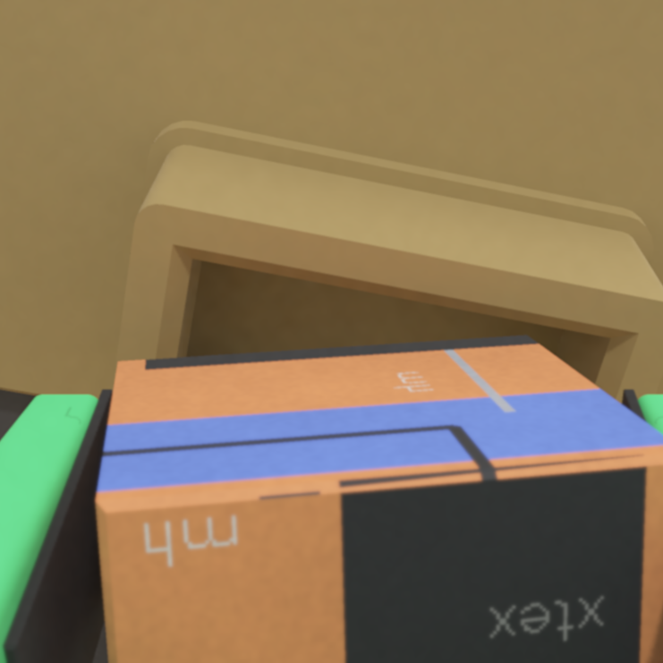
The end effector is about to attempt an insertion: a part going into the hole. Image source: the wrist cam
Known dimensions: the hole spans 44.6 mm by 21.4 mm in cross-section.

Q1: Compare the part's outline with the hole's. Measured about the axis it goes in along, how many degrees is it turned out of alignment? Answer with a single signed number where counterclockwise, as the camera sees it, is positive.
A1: +12 degrees
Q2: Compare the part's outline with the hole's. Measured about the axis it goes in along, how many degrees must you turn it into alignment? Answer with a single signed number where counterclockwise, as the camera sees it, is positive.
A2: -12 degrees
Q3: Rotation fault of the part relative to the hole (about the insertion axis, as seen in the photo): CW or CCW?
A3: CCW
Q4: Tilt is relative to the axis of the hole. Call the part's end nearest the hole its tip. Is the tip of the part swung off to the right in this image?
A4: No.
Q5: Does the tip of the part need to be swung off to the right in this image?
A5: Yes.
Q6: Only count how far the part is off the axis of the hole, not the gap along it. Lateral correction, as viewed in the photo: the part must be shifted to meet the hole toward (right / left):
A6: Right
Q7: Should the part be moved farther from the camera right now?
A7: Yes
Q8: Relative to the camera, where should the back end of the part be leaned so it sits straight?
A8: Away from the camera
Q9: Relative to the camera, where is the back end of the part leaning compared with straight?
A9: Toward the camera
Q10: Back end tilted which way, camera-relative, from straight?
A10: Toward the camera.
